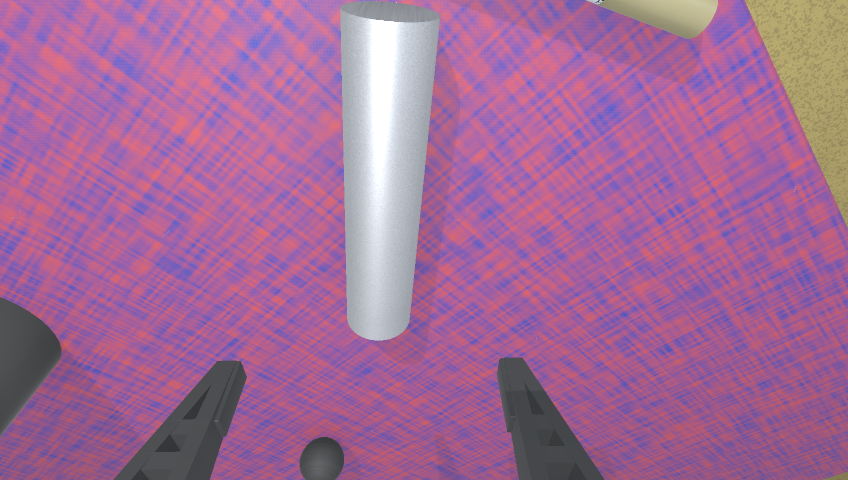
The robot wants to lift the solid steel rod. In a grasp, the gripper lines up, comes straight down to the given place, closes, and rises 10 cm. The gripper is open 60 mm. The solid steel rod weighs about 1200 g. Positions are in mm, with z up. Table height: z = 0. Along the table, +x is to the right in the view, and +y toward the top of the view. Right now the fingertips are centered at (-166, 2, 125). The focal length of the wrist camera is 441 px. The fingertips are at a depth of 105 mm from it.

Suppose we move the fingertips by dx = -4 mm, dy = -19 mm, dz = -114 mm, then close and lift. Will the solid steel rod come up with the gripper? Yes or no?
Yes
